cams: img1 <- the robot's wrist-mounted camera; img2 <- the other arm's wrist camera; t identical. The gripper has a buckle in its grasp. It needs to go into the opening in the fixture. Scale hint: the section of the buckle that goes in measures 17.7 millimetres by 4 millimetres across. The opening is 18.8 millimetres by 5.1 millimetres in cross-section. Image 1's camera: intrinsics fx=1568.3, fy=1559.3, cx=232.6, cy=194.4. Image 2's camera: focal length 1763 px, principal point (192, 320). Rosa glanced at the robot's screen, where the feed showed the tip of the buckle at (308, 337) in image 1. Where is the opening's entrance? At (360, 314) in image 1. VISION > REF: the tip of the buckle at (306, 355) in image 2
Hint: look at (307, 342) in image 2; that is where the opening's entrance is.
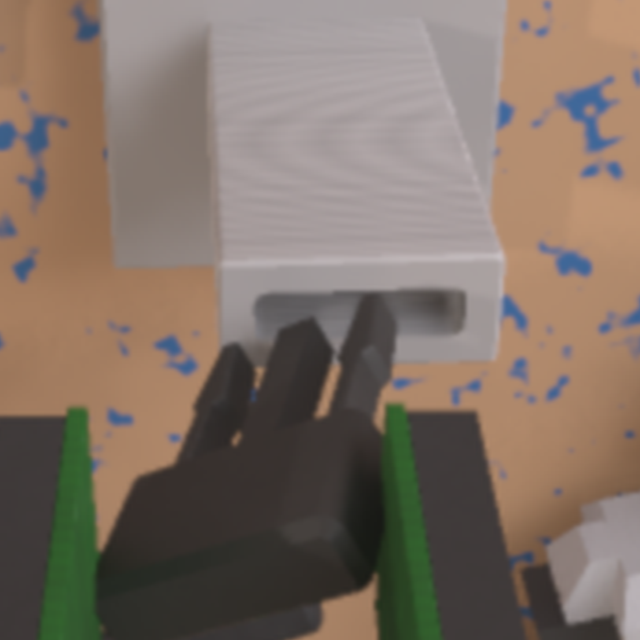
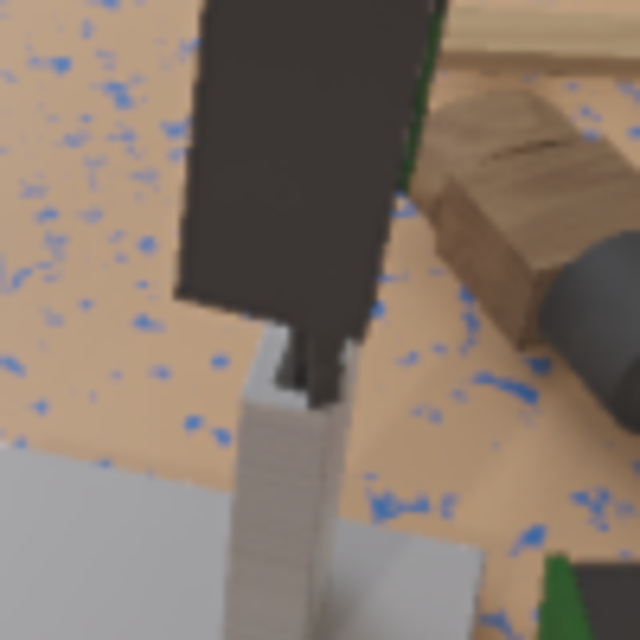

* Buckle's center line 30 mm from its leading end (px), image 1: (229, 569)
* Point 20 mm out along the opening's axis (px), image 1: (386, 458)
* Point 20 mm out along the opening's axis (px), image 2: (321, 216)
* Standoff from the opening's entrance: 2.2 mm
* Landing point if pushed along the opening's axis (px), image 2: (305, 367)
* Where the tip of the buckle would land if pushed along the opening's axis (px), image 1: (306, 323)

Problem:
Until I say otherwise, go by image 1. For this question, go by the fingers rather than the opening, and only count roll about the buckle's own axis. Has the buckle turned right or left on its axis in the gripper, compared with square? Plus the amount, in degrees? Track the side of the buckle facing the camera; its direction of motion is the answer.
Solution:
Left, 29 deg

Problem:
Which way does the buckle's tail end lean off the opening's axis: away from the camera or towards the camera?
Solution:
Towards

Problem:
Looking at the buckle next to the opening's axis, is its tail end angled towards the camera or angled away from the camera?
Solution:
Towards

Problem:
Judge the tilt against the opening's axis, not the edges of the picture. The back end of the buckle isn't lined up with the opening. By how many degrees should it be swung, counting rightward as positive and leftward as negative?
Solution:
+15°

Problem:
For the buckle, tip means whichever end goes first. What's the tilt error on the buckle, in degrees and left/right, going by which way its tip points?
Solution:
15° right

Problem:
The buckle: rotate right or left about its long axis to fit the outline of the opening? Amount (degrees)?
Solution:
Right, 29 deg

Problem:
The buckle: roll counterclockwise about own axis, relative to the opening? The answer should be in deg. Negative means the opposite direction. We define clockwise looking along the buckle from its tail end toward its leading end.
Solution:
29

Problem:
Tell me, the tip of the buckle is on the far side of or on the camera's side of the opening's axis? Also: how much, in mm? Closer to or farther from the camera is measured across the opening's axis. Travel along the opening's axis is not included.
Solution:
0.0 mm

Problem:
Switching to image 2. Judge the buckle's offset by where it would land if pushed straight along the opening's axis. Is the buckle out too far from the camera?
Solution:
No

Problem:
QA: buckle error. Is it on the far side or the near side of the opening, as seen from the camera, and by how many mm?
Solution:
Near side, 4.8 mm

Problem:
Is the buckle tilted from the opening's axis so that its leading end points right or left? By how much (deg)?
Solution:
Right, 2 deg
